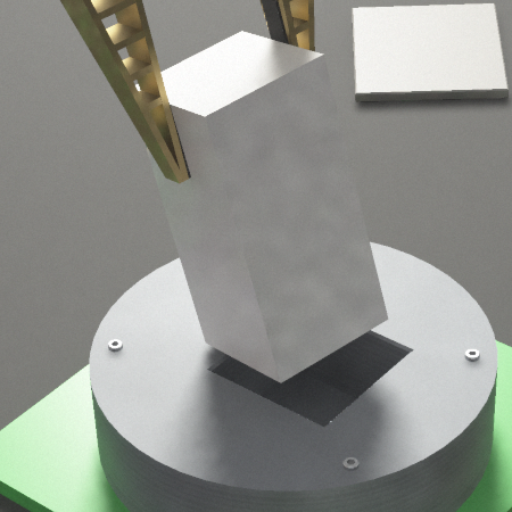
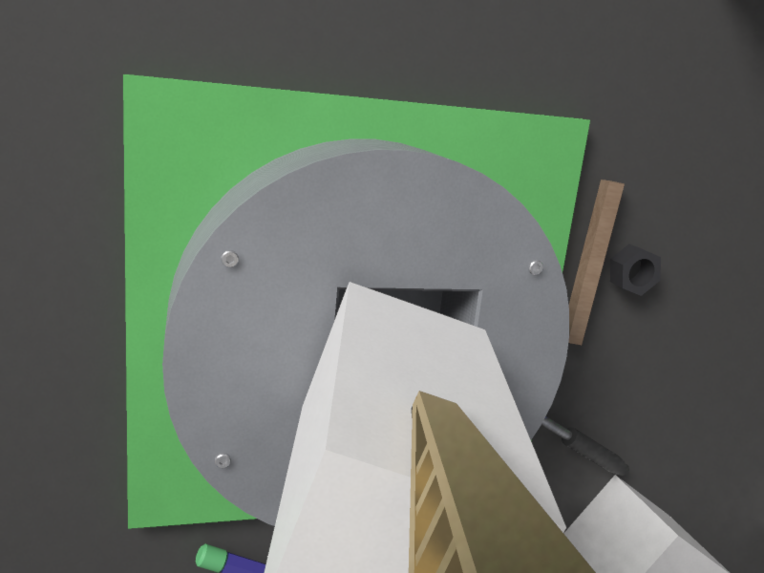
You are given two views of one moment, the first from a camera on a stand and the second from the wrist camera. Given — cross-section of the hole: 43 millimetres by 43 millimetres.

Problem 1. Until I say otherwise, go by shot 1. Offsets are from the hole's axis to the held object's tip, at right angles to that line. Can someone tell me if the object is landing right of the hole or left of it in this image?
It's landing left of it.

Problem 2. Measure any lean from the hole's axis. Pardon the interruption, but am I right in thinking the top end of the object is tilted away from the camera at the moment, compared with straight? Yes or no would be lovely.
Yes

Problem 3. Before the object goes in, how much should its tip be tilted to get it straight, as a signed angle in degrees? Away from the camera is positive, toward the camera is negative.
+8°

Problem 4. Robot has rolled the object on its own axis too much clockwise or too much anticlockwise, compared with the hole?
clockwise

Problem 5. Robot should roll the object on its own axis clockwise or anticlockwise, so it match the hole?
anticlockwise

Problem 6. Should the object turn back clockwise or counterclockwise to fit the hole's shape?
counterclockwise

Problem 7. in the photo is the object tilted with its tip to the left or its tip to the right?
right

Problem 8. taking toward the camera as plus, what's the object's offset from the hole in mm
-4 mm
